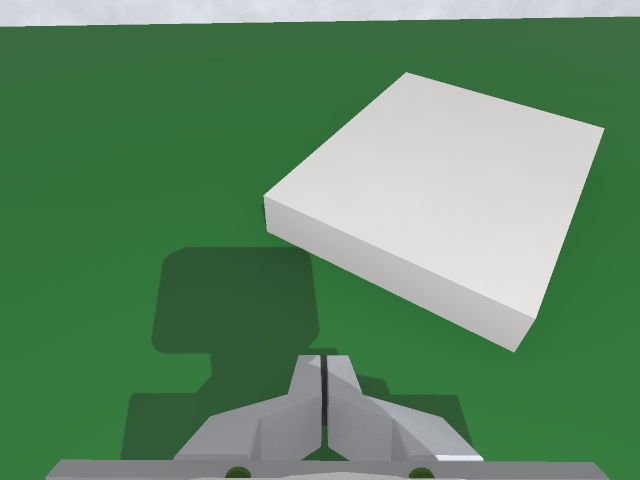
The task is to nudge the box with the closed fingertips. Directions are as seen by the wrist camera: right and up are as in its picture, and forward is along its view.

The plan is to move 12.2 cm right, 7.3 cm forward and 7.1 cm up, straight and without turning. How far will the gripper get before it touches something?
About 4.6 cm
